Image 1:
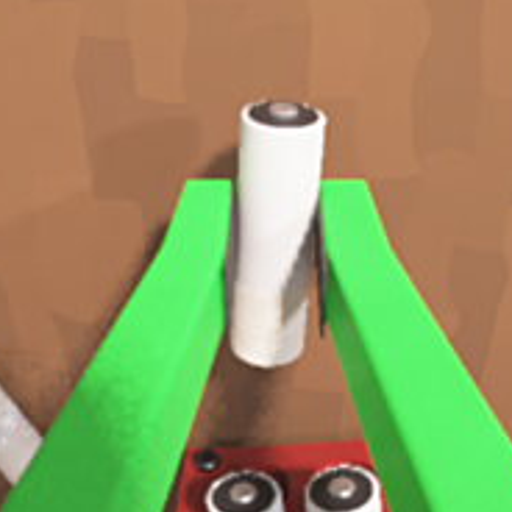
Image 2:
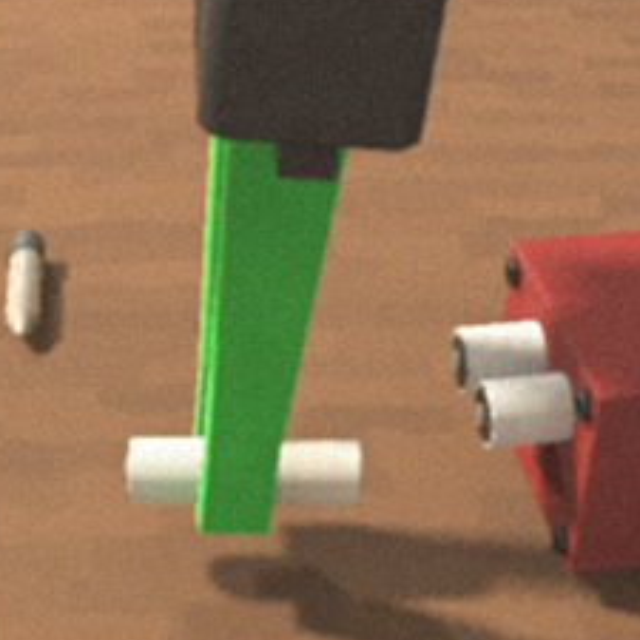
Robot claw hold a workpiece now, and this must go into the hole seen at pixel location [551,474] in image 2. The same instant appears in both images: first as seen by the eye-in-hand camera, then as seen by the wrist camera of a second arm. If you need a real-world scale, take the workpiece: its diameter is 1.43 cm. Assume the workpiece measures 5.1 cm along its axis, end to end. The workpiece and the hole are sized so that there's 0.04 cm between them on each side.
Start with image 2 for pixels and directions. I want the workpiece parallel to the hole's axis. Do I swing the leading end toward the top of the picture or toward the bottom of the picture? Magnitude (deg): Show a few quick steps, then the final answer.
Leading end at (359, 473)
50 mm back along its center line: (131, 472)
If it were straight, that would be at (132, 499)
The difference has a component of 28.0 px toward the top of the picture
At about 4.64 px/mm, that's 28.0 / 4.64 = 6.0 mm
Its back end leans asin(6.0 / 50) = 7° that way, so its leading end points toward the bottom of the picture
=> up, 7°
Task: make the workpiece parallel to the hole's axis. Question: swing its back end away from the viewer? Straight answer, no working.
no
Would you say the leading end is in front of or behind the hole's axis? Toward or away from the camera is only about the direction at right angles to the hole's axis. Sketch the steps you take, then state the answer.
Image 2: leading end at (359, 473), hole at (551, 474)
Image 1: leading end at (266, 344), hole at (258, 486)
Let g be the gap along the axis, d the offset away from image 2's camera, and s the offset downward in image 2
s ≈ -5.2 mm
In image 2 it looks 41.8 mm out along the axis: 0.95 g + 0.31 d = 41.8
In image 1 it looks 6.4 mm across the axis (right is positive): 0.85 d - 0.53 s = 6.4
Solving: g = 42.6 mm, d = 4.3 mm
=> behind
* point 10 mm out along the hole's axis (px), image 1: (253, 456)
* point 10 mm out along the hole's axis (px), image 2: (508, 479)
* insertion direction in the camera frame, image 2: [0.95, -0.11, 0.29]
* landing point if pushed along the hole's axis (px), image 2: (542, 451)
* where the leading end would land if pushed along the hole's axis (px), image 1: (288, 487)
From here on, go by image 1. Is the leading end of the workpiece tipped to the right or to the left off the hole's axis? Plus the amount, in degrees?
left, 9°
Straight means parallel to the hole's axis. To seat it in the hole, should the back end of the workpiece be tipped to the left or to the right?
left
